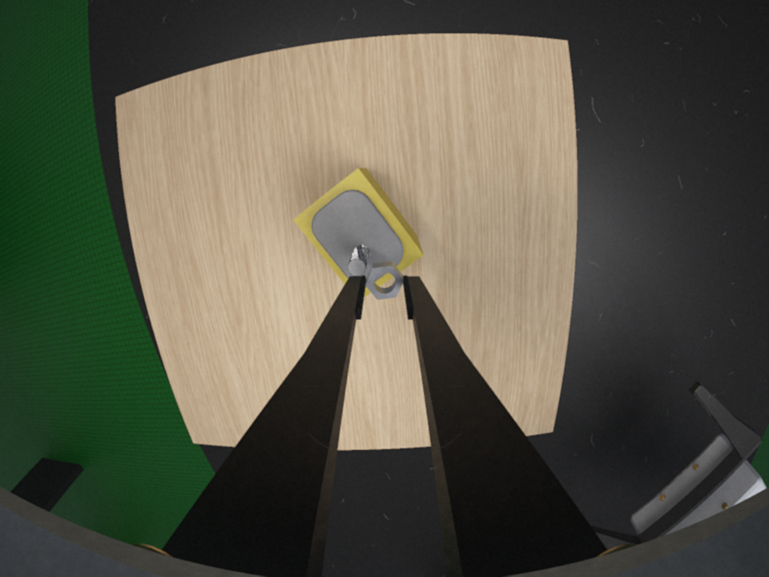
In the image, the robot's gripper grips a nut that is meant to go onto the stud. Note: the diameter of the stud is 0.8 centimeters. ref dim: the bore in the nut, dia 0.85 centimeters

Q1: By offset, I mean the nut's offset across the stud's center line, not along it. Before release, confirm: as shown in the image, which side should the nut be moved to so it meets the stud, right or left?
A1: Left
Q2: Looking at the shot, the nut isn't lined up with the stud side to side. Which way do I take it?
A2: Left
